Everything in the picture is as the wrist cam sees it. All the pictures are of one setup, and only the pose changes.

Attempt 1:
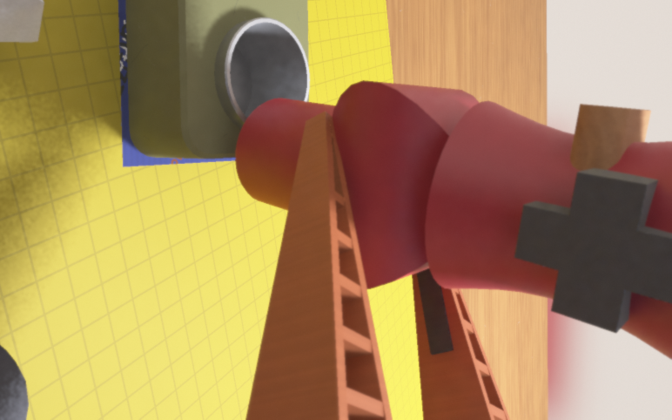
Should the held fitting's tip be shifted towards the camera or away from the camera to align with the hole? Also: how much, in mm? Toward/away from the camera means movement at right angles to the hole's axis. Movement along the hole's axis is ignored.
away, 3.8 mm
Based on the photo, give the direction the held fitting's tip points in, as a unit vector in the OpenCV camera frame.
[-0.70, -0.18, 0.69]

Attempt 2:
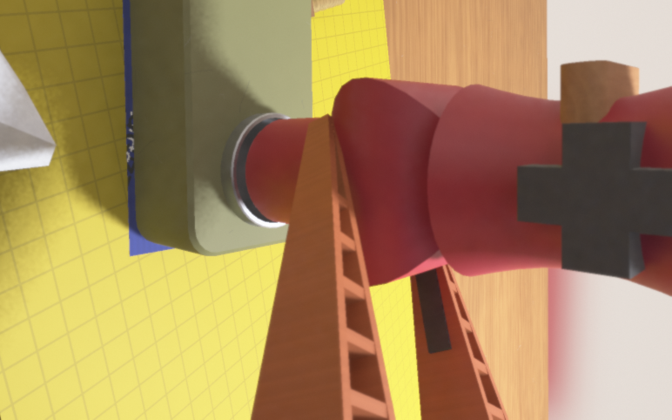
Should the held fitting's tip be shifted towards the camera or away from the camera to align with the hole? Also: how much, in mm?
0.0 mm
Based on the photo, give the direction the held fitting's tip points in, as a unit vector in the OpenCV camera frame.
[-0.67, -0.02, 0.74]

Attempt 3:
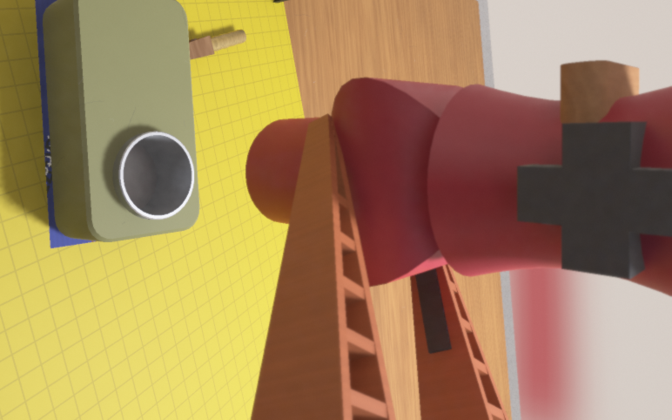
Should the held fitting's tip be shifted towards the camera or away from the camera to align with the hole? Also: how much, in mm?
away, 1.8 mm
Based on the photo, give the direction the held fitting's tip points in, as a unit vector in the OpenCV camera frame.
[-0.67, -0.02, 0.74]

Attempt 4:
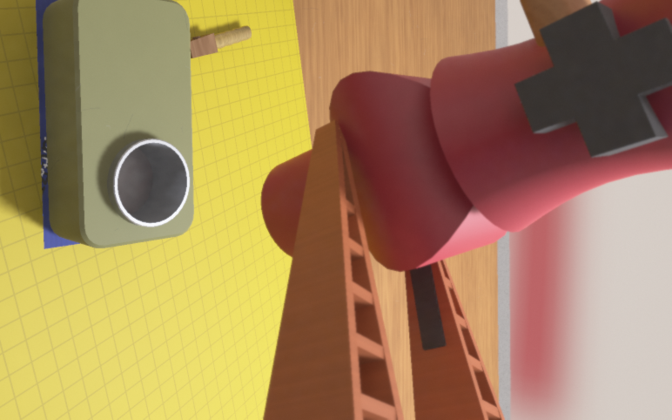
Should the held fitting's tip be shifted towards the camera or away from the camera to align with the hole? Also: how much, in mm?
towards, 4.4 mm
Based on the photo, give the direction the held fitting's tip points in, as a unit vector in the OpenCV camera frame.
[-0.64, 0.33, 0.69]

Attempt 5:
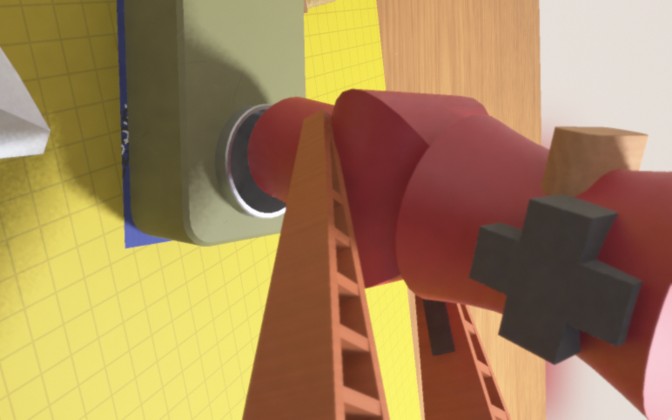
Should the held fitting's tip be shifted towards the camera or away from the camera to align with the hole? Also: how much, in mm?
towards, 2.4 mm
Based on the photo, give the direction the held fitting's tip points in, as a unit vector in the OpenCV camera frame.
[-0.57, -0.24, 0.78]

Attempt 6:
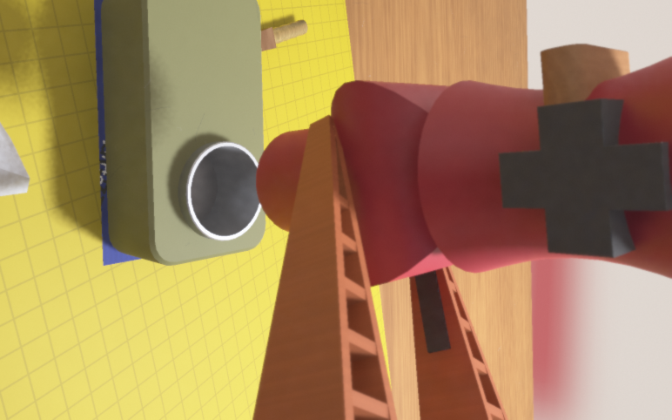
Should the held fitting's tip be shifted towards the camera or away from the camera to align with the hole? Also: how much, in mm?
away, 1.4 mm
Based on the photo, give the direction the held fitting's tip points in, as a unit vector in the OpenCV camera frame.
[-0.60, 0.05, 0.80]

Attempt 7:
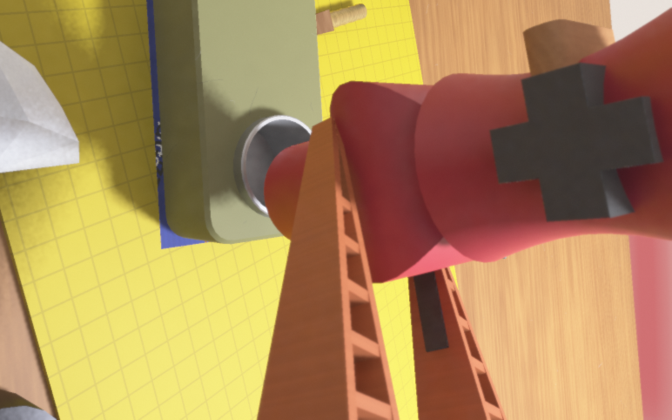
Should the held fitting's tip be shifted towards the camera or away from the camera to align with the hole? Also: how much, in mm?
away, 4.7 mm
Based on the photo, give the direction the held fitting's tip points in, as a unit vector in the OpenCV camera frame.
[-0.56, 0.16, 0.81]

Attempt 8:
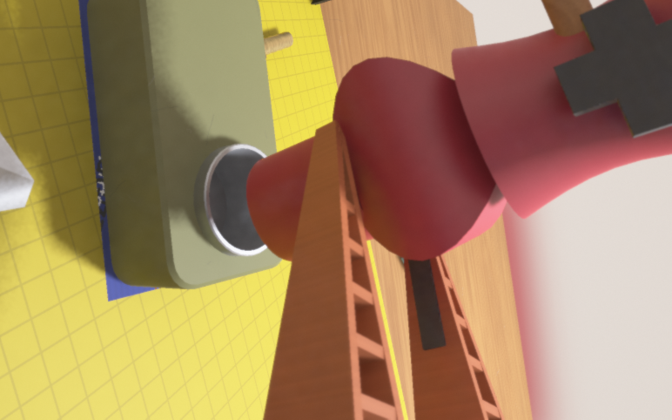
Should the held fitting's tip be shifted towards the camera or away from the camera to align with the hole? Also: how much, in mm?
away, 3.1 mm
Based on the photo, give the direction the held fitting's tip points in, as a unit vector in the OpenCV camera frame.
[-0.78, 0.35, 0.52]
